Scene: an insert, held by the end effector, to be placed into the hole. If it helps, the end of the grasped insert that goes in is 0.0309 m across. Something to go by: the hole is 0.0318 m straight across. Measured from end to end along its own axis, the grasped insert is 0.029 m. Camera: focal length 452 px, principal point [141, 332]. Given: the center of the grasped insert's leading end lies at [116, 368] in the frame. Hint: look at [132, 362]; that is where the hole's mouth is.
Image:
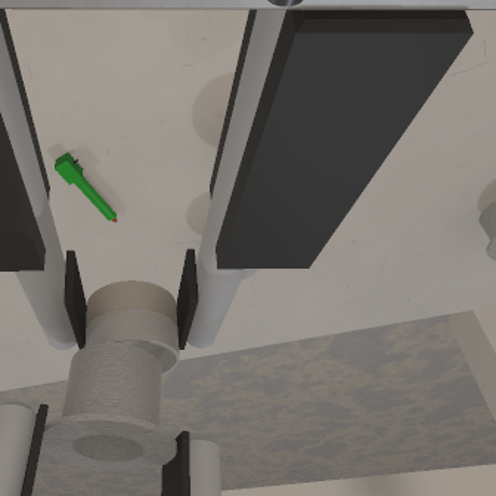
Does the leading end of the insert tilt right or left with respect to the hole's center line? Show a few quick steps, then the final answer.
Leading end at [116, 368]
20 mm back along its center line: [110, 422]
If it were straight, that would be at [115, 424]
The difference has a component of 5.0 px left
At about 3.15 px/mm, that's 5.0 / 3.15 = 1.6 mm
Its tail end leans asin(1.6 / 20) = 5° that way, so its leading end points right
Answer: Right
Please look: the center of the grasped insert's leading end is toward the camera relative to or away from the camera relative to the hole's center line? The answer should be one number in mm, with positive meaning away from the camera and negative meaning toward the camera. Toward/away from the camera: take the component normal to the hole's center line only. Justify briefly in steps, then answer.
Leading end at [116, 368], hole at [132, 362]
Gap along the axis ≈ 5.3 mm
Pushed straight in, it lands at [116, 354]
Its miss has a component of 8.1 px toward the camera
Scale that way ≈ 1.23 px/mm
Offset = 8.1 / 1.23 = 6.6 mm
Answer: -6.6
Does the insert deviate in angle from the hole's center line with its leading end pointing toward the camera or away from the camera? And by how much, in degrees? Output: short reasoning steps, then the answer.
If it were straight, the insert would be seen about 65° from end-on
It's seen about 60° from end-on
Its tail end leans 65 - 60 = 5° toward the camera, so its leading end points away from the camera
Answer: Away, 5°
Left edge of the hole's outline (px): [88, 362]
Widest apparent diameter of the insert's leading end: 90 px
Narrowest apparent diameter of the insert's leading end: 46 px
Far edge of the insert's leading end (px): [116, 389]
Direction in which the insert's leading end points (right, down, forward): [0.06, -0.81, 0.58]
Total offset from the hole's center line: 8.6 mm
